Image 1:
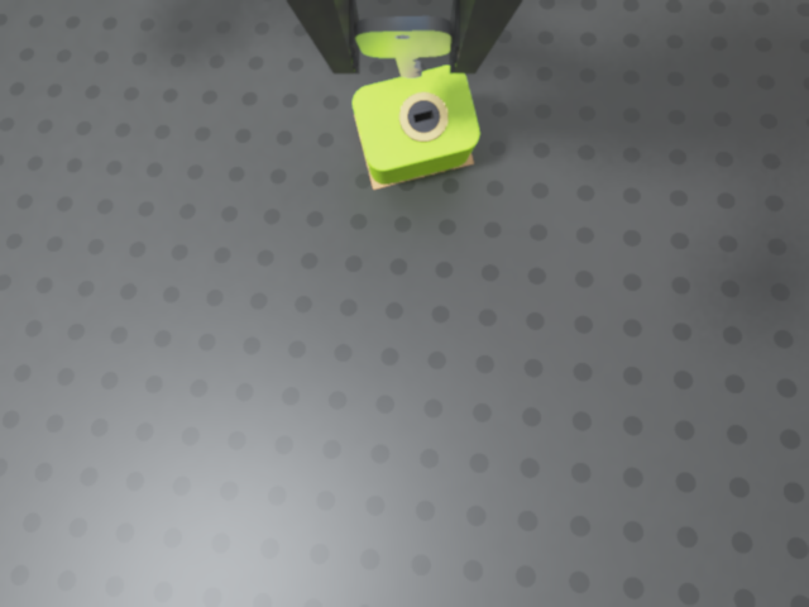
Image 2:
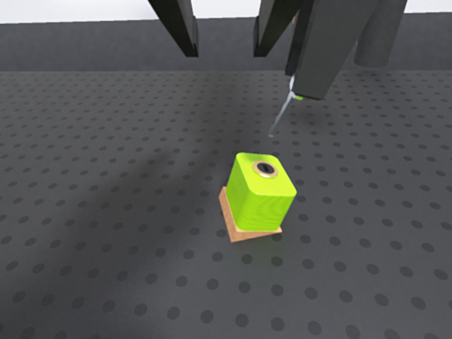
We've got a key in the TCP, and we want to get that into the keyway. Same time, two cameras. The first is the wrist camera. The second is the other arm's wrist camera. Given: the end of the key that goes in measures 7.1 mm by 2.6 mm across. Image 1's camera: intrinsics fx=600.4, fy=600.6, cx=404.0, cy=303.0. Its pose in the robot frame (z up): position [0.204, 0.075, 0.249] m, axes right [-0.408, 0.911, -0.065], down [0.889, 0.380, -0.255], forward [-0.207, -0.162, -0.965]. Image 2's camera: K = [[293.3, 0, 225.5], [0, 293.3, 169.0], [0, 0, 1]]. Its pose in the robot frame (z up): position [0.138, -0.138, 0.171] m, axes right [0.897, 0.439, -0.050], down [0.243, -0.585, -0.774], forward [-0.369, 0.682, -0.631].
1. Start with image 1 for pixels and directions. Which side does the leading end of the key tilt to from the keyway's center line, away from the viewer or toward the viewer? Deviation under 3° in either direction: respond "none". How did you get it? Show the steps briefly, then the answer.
If it were straight, the key would be seen about 19° from end-on
It's seen about 13° from end-on
Its rear end leans 19 - 13 = 6° toward the viewer, so its leading end points away from the viewer
=> away
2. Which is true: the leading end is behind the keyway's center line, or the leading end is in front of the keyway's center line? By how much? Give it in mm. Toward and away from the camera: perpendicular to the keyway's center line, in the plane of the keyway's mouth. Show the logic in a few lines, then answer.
Image 1: leading end at (412, 74), keyway at (423, 116)
Image 2: leading end at (270, 135), keyway at (265, 168)
Let g be the gap along the axis, d the offset away from image 1's camera, and s the offset to the right in image 1
s ≈ -5.7 mm
In image 1 it looks 13.2 mm out along the axis: 0.27 g + 0.96 d + 0.04 s = 13.2
In image 2 it looks 20.0 mm out along the axis: 0.85 g - 0.1 d + 0.52 s = 20.0
Solving: g = 27.7 mm, d = 6.2 mm
=> behind, 6.2 mm
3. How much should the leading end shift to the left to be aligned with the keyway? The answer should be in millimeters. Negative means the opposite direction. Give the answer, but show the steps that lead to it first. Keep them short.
Leading end at (412, 74), keyway at (423, 116)
Gap along the axis ≈ 27.7 mm
Pushed straight in, it lands at (410, 99)
Its miss has a component of 14.6 px to the left
Scale that way ≈ 2.54 px/mm
Offset = 14.6 / 2.54 = 5.7 mm
=> -5.7
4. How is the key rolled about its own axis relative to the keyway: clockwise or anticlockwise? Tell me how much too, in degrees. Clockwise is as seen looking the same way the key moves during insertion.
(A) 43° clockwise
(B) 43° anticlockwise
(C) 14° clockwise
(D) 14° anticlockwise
C
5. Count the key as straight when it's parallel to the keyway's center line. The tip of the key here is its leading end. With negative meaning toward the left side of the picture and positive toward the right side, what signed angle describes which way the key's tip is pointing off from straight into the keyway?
+3°
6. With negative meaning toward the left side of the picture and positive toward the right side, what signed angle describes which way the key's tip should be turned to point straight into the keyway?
-3°
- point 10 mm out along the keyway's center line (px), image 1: (424, 109)
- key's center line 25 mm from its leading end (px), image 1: (408, 55)
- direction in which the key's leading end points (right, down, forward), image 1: [0.06, -0.15, 0.99]
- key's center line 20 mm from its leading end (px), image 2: (284, 109)
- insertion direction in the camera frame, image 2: [-0.24, 0.79, 0.57]
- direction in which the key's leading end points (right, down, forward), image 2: [-0.35, 0.72, 0.60]
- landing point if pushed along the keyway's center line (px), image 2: (256, 170)
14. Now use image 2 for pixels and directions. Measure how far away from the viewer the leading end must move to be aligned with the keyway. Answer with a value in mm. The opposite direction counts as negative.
6.7
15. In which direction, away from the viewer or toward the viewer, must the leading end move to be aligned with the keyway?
away
